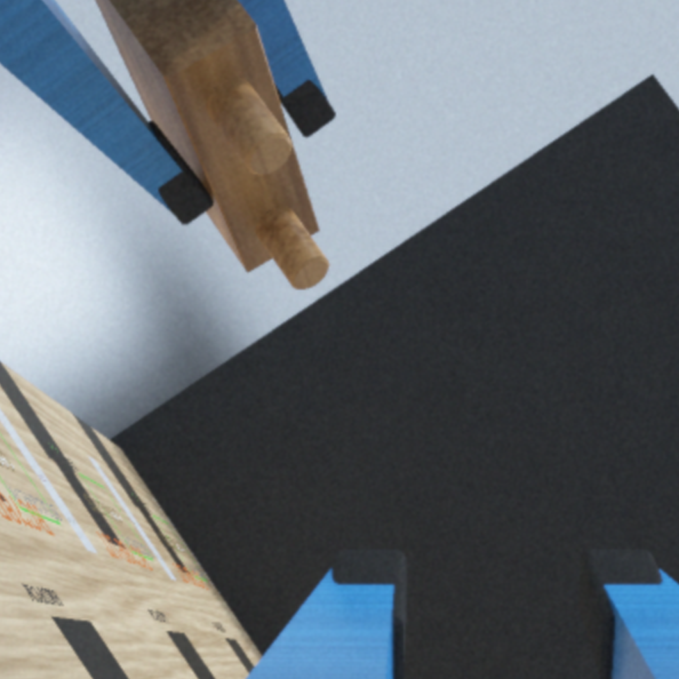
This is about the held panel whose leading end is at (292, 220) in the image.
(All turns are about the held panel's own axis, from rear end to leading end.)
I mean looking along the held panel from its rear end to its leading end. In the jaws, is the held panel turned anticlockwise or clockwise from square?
anticlockwise
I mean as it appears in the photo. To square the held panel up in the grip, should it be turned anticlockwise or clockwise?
anticlockwise
